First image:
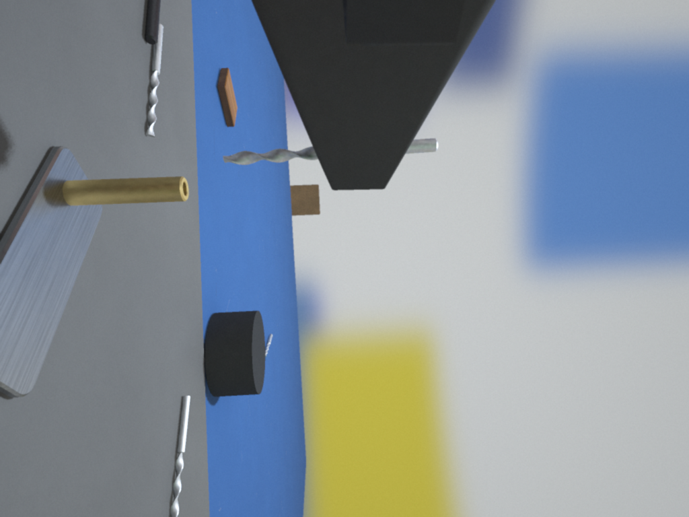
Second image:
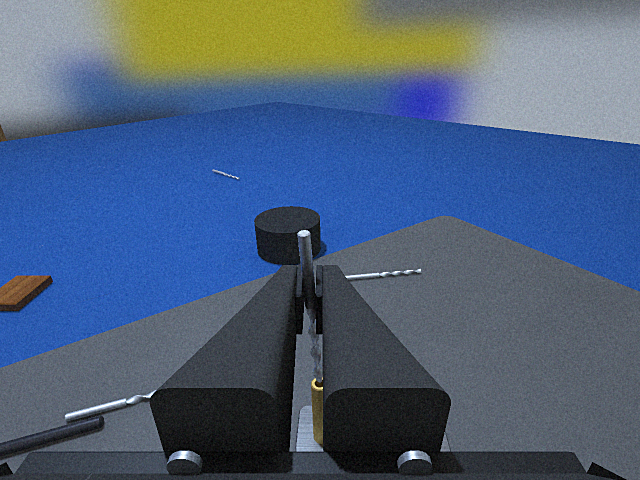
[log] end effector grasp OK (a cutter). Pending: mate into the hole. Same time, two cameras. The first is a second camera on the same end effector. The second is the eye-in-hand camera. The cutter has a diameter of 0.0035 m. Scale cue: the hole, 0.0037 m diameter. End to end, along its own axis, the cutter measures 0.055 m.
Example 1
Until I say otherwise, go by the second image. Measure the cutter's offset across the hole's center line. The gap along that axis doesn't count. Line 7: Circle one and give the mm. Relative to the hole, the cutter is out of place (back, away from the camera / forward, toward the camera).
Forward, toward the camera, 10 mm
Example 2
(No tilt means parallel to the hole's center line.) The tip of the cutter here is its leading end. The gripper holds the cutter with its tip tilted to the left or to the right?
The tip is tilted to the right.
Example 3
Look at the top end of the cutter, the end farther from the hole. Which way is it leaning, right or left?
Left
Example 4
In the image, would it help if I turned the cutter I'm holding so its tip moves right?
No
